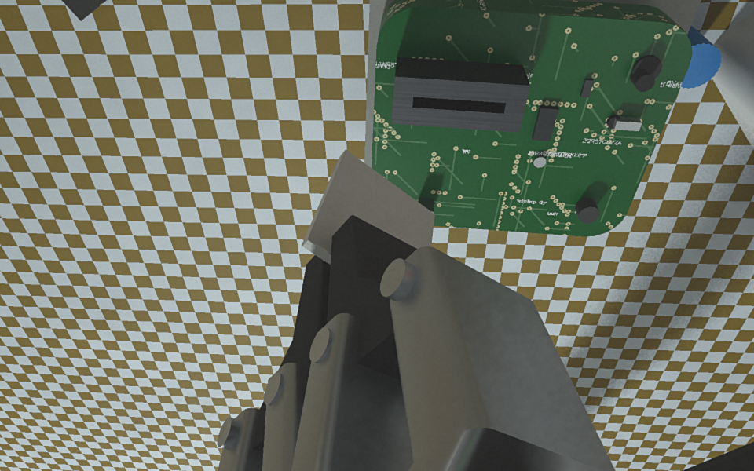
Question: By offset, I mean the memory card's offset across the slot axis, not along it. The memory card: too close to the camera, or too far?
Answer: Too close
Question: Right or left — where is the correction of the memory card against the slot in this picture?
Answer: Right
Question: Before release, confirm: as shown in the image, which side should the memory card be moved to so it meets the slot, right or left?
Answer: Right
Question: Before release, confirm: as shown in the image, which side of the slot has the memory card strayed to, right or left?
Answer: Left
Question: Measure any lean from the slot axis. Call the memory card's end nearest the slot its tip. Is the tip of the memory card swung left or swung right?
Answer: It's swung right.
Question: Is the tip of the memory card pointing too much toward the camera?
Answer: No
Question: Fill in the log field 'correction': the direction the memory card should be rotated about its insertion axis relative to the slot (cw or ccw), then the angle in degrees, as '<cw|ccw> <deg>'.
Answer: ccw 34
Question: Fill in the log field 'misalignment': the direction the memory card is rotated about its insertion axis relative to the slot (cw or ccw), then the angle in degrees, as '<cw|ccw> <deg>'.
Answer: cw 34
